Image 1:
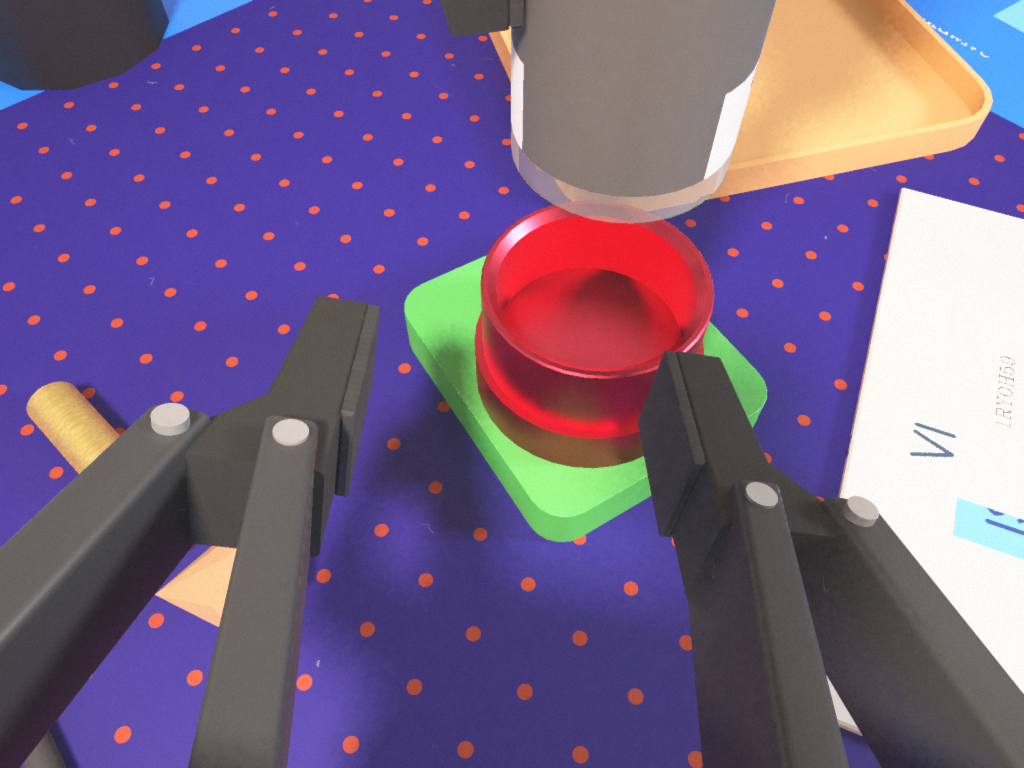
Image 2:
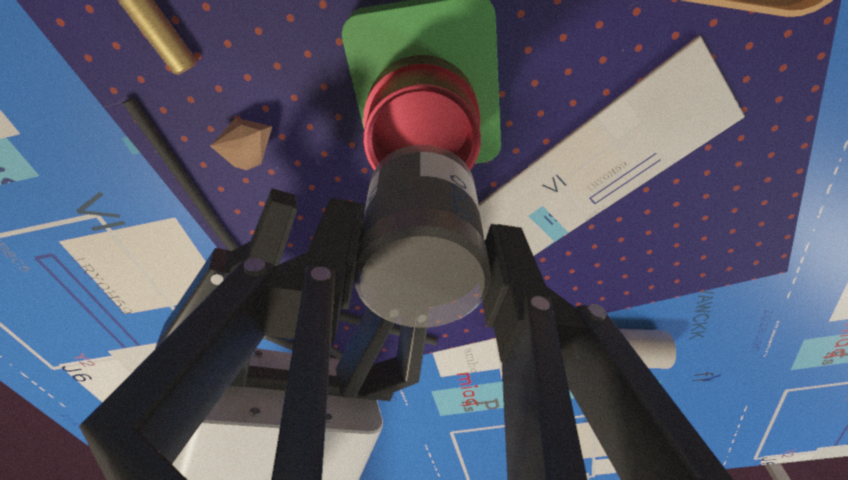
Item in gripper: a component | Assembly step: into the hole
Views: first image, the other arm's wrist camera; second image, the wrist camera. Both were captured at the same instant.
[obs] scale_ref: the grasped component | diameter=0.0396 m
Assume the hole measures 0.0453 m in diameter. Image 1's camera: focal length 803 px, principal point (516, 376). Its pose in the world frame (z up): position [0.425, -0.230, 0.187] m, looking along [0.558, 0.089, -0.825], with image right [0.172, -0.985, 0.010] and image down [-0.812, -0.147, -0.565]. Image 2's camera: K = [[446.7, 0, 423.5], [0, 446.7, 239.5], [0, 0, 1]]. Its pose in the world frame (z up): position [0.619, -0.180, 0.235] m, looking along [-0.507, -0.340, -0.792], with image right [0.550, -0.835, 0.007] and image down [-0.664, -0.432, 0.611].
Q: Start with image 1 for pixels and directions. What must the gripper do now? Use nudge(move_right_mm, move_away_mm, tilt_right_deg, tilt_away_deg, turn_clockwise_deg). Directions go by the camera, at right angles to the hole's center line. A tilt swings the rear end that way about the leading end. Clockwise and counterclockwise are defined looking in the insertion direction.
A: nudge(-0.6, 1.3, 0, 0, 0)
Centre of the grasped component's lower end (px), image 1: (618, 154)
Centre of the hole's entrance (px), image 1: (597, 281)
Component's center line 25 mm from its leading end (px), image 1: (635, 29)
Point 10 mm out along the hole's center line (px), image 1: (601, 250)
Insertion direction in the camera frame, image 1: [-0.01, 0.56, 0.83]
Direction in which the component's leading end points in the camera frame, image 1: [-0.01, 0.57, 0.82]
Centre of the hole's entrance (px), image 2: (422, 143)
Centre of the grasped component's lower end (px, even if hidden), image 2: (422, 190)
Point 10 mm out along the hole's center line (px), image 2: (422, 154)
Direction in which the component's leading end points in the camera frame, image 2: [-0.01, -0.61, 0.79]
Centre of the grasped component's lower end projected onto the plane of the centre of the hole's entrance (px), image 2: (421, 146)
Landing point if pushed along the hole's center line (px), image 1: (599, 285)
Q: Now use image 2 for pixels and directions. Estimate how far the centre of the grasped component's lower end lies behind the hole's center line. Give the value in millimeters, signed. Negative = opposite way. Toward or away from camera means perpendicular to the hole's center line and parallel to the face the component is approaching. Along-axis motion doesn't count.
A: 1.5
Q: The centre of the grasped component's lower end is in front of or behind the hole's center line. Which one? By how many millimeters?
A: Behind, 1.5 mm
